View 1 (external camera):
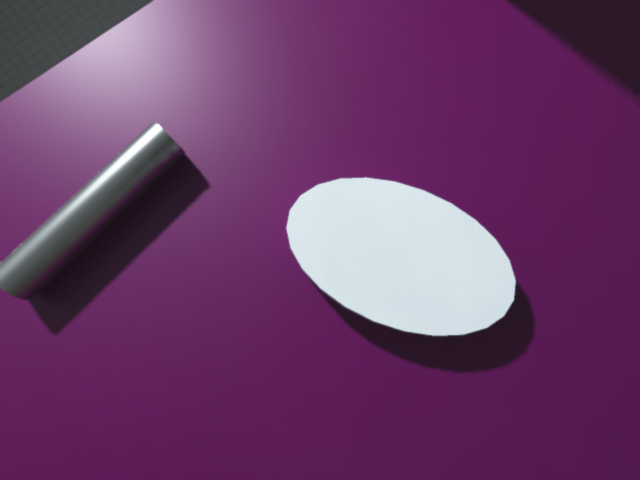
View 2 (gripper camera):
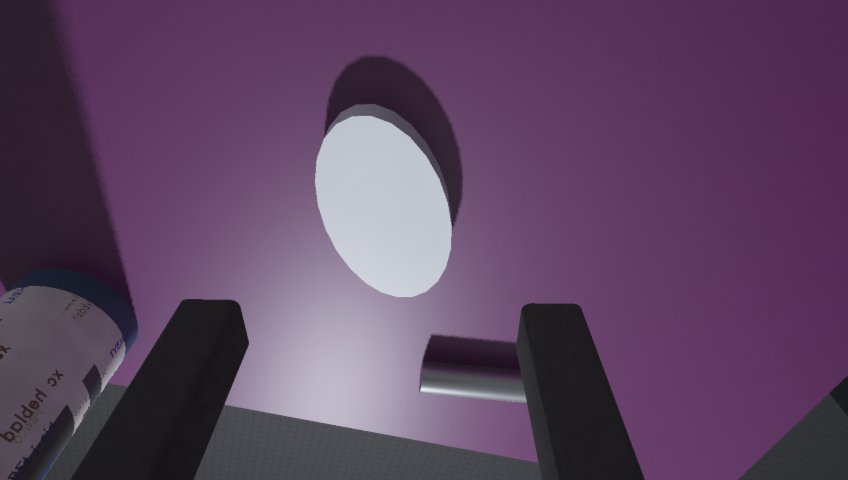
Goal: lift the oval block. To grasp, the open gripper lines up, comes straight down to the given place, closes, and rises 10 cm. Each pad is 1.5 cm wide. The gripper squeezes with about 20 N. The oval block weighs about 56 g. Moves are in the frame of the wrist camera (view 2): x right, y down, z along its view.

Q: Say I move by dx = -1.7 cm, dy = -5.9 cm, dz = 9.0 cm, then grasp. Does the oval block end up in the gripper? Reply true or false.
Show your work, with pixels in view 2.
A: Open fingertips: (281, 140) and (435, 141)
Their height above the table: 1.9 cm
Way in: clear.
Between the pads: nothing. They close 0.5 cm short of it.
Answer: false

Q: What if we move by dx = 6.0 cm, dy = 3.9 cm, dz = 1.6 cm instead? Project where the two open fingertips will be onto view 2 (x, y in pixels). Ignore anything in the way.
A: (500, 458) and (739, 462)

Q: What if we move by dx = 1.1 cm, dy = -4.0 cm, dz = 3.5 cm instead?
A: (324, 166) and (533, 169)

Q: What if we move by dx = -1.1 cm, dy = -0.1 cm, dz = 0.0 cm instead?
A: (197, 315) and (468, 318)

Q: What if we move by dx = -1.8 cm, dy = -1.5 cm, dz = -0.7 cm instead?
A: (153, 255) and (439, 258)
